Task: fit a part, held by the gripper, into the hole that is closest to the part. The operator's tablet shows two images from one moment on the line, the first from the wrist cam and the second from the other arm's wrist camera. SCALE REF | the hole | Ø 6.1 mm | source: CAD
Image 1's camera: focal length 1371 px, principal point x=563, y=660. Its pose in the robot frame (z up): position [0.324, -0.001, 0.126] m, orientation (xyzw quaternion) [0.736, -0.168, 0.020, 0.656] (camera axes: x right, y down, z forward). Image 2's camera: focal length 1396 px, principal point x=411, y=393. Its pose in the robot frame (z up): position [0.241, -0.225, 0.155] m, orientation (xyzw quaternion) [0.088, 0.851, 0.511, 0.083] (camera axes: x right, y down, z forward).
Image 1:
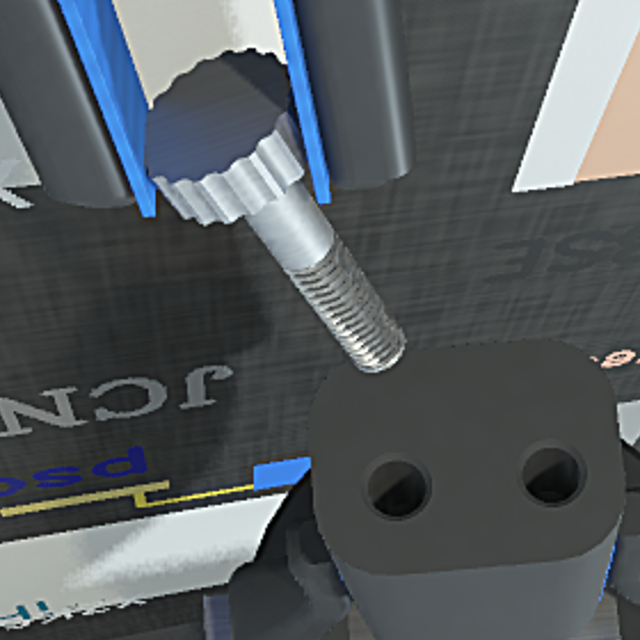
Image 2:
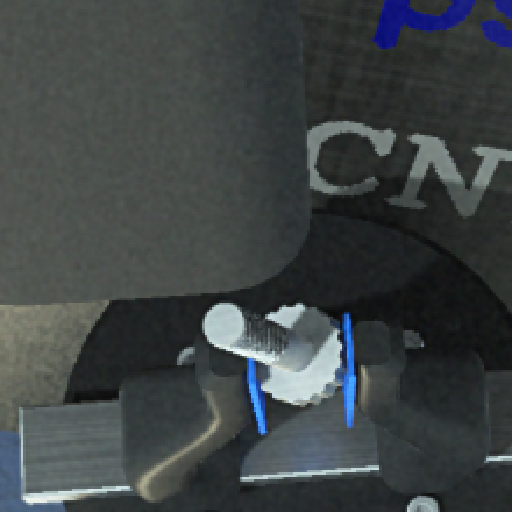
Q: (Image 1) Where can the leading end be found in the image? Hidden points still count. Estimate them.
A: x=379, y=349

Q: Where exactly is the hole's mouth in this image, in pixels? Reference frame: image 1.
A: x=396, y=486

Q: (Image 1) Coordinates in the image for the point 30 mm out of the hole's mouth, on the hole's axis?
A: x=365, y=371

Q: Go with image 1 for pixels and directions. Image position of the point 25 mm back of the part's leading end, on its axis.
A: x=220, y=125

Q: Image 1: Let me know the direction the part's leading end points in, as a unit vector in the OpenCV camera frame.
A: [0.32, 0.42, 0.85]

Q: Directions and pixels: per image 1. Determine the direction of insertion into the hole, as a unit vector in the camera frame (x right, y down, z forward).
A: [-0.03, 0.19, 0.98]

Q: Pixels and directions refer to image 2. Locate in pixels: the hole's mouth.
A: x=211, y=199

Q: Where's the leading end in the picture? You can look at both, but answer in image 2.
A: x=223, y=324

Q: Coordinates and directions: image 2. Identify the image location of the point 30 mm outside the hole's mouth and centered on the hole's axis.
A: x=237, y=355

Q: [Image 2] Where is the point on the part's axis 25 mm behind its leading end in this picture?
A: x=303, y=356

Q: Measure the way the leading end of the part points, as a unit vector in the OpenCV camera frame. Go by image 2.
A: [-0.26, -0.11, -0.96]

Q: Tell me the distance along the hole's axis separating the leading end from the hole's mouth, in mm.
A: 27.9 mm

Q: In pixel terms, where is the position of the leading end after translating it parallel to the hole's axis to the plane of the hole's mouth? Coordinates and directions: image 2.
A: x=196, y=173

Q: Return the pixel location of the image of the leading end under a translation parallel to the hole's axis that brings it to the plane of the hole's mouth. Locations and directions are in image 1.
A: x=405, y=459

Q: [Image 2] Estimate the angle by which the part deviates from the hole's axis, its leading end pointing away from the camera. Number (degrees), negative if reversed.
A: -15

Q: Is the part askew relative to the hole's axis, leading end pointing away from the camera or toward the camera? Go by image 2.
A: Toward

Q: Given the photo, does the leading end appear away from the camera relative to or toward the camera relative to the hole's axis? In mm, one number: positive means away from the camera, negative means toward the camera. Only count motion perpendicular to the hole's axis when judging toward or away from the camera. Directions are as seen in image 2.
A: 2.9

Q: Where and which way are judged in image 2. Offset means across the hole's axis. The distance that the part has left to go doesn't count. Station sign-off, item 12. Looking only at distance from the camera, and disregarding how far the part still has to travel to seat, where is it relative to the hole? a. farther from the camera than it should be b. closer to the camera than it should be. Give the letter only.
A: a

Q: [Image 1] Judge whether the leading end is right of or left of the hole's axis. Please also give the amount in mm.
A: Right, 1.6 mm

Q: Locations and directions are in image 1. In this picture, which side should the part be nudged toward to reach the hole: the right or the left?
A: It should be nudged toward the left.

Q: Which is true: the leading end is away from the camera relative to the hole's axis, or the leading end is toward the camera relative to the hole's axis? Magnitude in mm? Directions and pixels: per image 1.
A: Away, 2.5 mm

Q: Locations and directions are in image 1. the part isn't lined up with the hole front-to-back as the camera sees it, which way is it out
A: back, away from the camera
